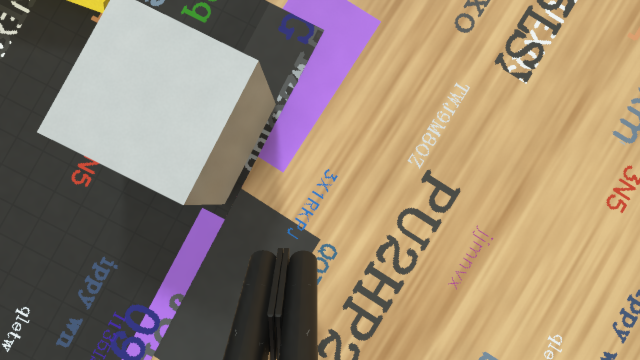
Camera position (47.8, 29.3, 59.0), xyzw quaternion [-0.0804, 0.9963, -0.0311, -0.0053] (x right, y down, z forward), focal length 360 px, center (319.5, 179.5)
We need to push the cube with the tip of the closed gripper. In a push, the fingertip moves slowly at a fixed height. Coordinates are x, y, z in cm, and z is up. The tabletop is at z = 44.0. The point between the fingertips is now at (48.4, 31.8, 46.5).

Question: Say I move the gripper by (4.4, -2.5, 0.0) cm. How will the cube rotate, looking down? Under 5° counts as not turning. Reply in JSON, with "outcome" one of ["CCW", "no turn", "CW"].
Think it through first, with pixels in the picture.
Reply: The push goes from (284, 269) to (170, 175).
In the picture, it goes mostly left.
The center of mass is at (179, 115).
The push's line passes below the center of mass.
Pushing left, below the center of mass, turns it clockwise.
Answer: {"outcome": "CW"}

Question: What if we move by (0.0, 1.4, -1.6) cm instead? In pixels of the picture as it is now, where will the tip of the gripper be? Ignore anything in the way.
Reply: (281, 297)

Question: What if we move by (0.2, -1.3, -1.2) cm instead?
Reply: (288, 227)

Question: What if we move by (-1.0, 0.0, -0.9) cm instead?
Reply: (313, 268)

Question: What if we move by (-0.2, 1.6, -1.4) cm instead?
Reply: (284, 306)

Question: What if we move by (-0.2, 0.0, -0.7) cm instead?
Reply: (291, 266)
